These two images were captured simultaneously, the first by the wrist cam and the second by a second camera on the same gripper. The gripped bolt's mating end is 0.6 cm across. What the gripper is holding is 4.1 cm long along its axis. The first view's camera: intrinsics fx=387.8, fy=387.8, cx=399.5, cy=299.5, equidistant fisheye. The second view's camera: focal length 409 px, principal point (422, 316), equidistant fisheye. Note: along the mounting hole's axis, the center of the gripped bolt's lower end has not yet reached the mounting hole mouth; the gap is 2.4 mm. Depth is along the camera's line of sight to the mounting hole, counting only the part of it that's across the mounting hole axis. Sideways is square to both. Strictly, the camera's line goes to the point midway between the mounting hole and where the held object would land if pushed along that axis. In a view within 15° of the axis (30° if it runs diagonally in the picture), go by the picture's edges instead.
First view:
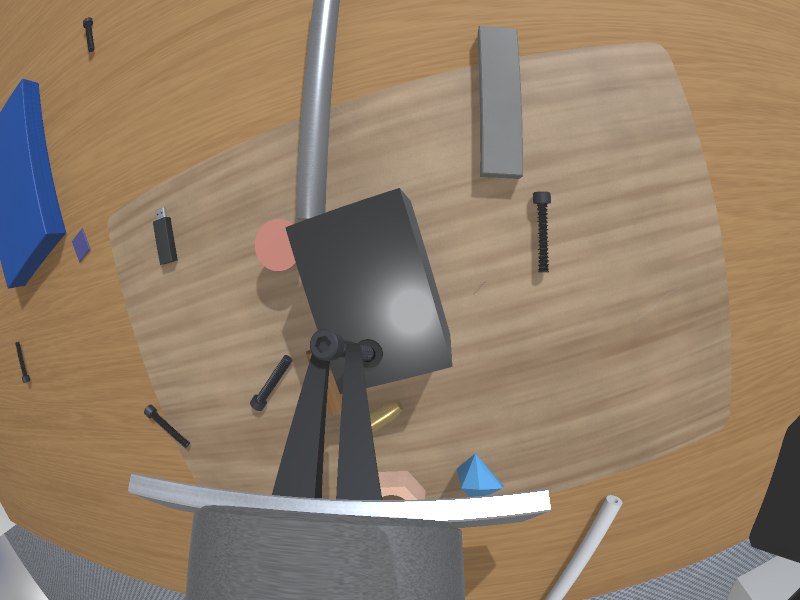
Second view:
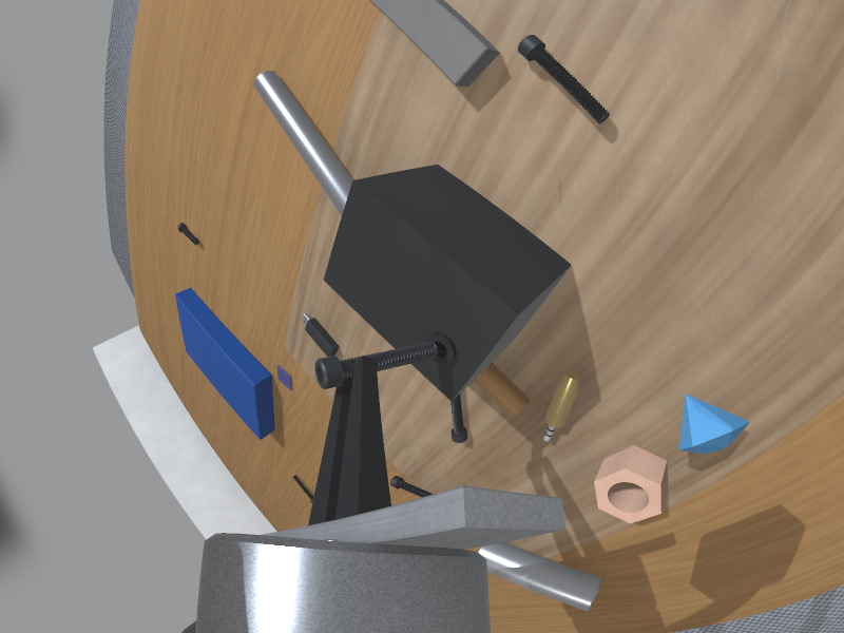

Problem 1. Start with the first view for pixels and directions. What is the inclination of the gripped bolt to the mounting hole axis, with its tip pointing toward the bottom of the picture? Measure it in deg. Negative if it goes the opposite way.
20
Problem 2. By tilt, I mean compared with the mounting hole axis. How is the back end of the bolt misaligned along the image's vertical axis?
Tilted up
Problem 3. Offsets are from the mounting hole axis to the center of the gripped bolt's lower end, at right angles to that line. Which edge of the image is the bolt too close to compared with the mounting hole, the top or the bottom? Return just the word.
top
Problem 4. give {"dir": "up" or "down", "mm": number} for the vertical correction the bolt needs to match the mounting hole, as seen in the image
{"dir": "down", "mm": 1.2}
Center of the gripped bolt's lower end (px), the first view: (366, 353)
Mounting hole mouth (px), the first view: (367, 354)
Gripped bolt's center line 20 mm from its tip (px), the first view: (348, 349)
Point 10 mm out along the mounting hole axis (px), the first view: (362, 362)
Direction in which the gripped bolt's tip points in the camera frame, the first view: [0.23, 0.19, 0.95]
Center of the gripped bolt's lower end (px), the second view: (433, 349)
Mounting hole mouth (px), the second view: (439, 349)
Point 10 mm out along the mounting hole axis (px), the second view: (421, 362)
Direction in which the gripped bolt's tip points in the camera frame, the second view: [0.83, -0.14, 0.54]
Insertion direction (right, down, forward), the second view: [0.60, -0.38, 0.71]
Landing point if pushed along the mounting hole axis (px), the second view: (437, 346)
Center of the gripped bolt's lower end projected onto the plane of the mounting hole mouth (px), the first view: (367, 351)
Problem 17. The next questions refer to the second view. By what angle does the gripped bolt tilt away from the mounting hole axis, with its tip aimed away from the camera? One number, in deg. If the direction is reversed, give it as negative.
-7
